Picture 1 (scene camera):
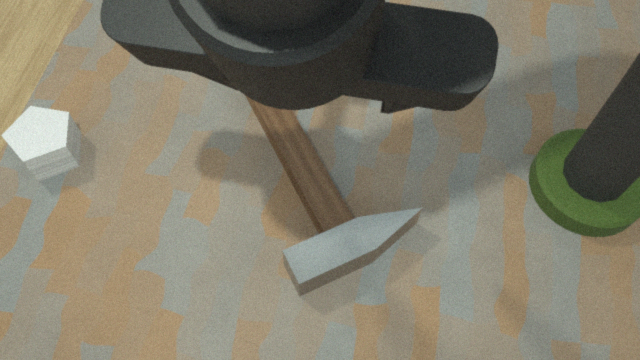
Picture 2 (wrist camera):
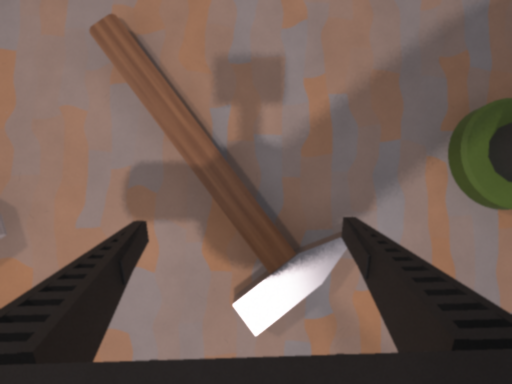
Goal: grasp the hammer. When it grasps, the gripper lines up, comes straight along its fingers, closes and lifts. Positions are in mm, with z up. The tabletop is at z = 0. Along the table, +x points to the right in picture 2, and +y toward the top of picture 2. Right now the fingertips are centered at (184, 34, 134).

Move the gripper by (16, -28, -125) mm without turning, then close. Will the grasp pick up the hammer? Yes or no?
No
